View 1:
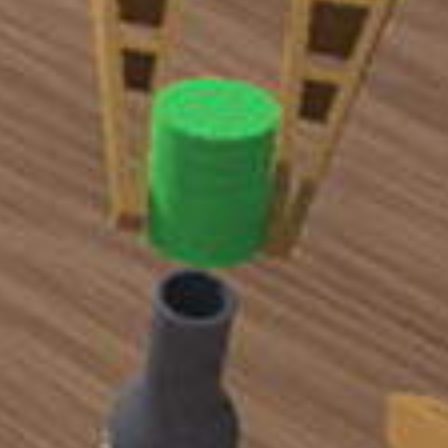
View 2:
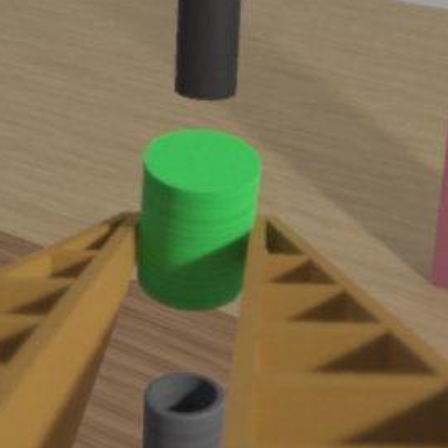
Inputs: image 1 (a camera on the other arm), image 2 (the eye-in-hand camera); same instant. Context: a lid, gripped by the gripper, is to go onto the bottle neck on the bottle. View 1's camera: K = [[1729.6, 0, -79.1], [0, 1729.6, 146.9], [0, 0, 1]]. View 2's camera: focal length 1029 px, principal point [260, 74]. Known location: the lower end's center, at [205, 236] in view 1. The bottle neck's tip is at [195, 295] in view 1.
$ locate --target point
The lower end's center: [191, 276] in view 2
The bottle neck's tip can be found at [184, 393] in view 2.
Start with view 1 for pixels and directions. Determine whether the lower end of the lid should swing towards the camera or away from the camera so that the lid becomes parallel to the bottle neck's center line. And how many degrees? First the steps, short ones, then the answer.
Lower end at [205, 236]
20 mm back along its center line: [215, 116]
If it were straight, that would be at [221, 133]
The difference has a component of 17.6 px away from the camera
At about 4.66 px/mm, that's 17.6 / 4.66 = 3.8 mm
Its upper end leans asin(3.8 / 20) = 11° that way, so its lower end points towards the camera
Answer: Away, 11 degrees
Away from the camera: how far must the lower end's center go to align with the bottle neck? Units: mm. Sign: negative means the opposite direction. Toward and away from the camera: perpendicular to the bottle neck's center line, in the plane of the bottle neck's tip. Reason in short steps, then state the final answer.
View 1: lower end at [205, 236], bottle neck at [195, 295]
View 2: lower end at [191, 276], bottle neck at [184, 393]
Let g be the gap along the axis, d the offset away from view 1's camera, and s the offset to the right in view 1
s ≈ 0.2 mm
In view 1 it looks 8.6 mm out along the axis: 0.7 g + 0.72 d = 8.6
In view 2 it looks 17.5 mm out along the axis: 0.83 g - 0.55 d + 0.05 s = 17.5
Solving: g = 17.6 mm, d = -5.2 mm
Answer: 5.2
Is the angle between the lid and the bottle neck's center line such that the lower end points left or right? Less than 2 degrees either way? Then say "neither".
Right
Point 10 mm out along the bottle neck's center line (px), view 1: [202, 249]
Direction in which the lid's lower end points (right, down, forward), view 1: [0.01, 0.86, 0.50]
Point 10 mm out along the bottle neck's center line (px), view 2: [187, 336]
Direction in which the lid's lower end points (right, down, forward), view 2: [-0.11, 0.88, 0.45]
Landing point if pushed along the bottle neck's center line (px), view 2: [187, 375]
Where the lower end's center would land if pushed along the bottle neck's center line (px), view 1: [192, 319]
